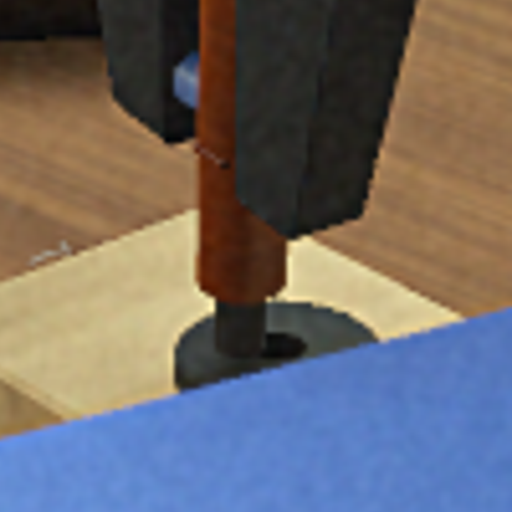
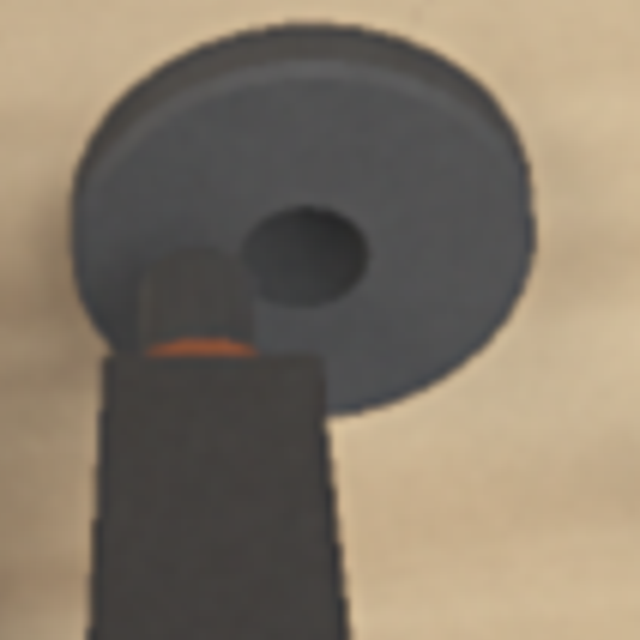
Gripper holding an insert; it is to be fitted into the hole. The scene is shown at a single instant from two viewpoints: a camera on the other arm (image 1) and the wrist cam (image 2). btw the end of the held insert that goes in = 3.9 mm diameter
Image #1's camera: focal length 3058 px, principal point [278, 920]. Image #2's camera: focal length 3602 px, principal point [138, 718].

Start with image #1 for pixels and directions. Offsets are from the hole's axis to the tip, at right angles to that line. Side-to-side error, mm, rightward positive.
-3 mm

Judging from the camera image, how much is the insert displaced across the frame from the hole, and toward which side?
3 mm toward the left

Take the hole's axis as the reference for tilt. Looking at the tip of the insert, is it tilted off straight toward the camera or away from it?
Away

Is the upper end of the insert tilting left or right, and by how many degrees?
Right, 2 degrees

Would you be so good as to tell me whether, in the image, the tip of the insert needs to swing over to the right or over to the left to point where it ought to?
It needs to swing 2° over to the right.

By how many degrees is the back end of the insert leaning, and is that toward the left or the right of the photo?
2°, toward the right.

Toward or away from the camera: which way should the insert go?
Away from the camera

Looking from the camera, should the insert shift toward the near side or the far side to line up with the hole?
Far side
